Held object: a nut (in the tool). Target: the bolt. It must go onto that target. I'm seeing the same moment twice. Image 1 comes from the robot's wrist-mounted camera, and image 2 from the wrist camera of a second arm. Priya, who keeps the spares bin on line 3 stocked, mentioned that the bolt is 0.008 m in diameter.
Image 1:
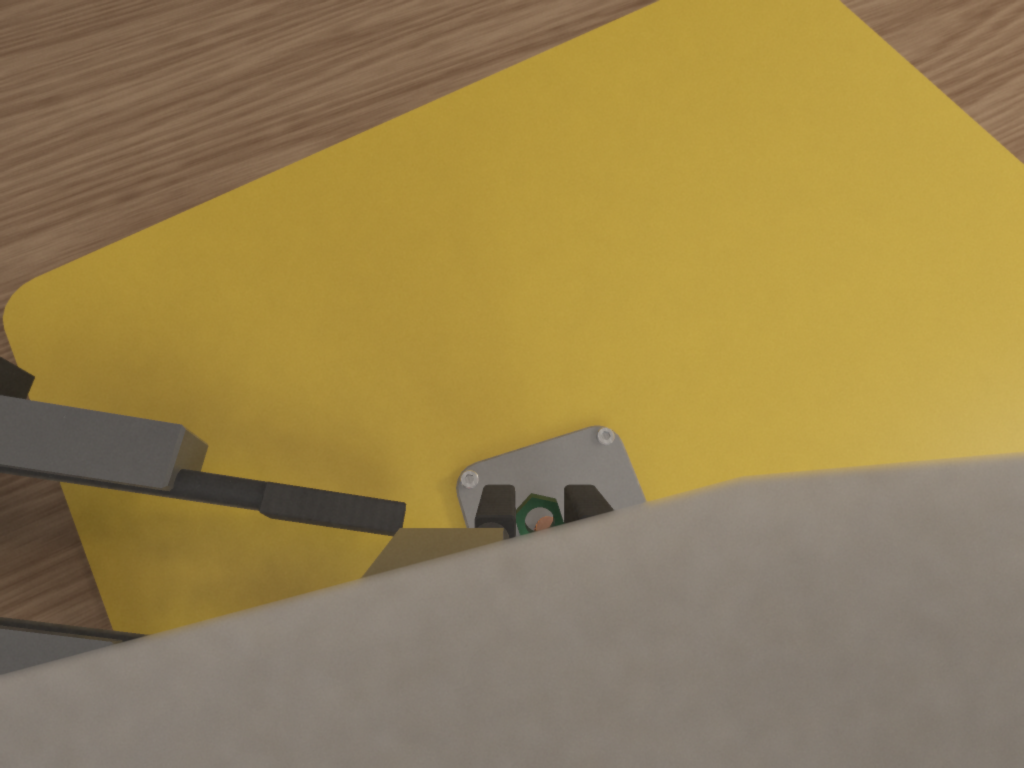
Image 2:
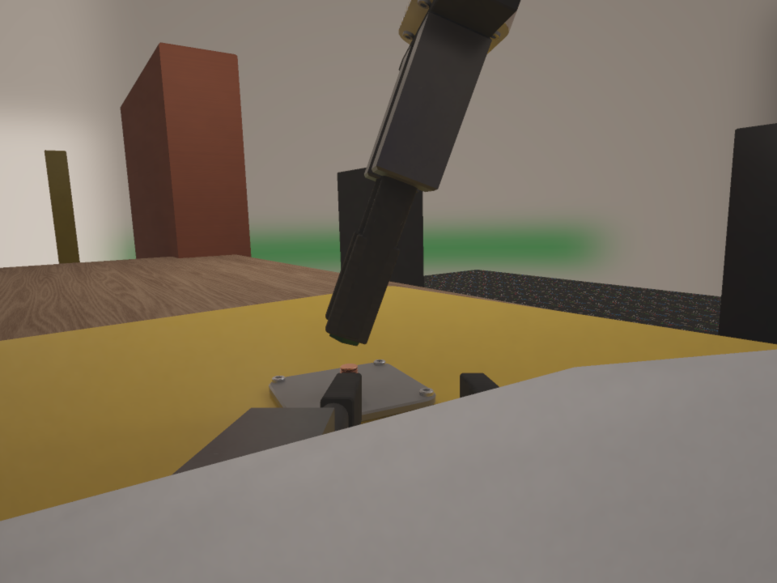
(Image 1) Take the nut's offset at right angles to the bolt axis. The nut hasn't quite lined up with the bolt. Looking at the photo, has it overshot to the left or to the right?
It has overshot to the left.
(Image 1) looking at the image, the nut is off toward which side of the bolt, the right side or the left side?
the left side
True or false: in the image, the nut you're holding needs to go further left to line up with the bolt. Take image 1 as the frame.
False
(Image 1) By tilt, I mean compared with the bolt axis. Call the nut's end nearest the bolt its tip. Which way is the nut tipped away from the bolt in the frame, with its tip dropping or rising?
rising
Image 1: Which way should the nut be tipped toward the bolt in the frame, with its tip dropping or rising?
dropping
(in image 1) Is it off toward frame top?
Yes
